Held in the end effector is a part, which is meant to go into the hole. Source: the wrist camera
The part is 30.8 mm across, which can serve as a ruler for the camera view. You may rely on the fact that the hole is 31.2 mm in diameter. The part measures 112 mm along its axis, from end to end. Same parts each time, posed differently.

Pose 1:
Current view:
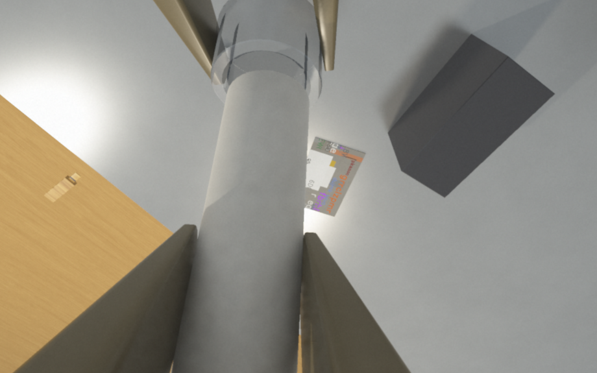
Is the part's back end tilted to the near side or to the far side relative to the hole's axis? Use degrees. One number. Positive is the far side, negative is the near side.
-2

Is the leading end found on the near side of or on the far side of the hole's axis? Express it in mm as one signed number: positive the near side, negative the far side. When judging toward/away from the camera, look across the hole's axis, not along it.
2.2
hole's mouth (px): (266, 86)

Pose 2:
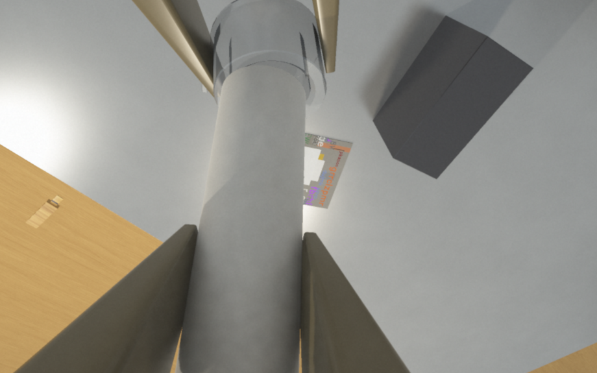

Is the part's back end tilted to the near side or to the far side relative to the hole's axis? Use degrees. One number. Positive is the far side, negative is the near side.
0

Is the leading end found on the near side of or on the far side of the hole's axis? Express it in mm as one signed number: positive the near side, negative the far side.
4.9
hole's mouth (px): (270, 95)
